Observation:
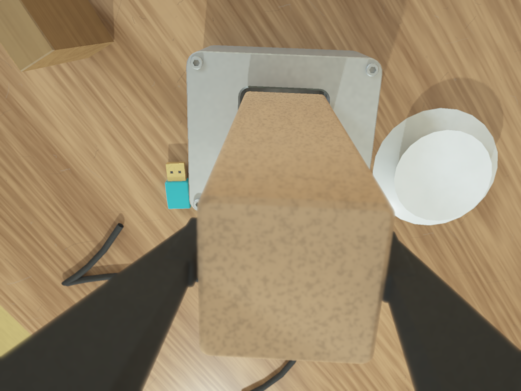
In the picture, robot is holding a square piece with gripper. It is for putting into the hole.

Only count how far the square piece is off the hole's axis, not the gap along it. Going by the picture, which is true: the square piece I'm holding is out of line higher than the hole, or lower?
higher
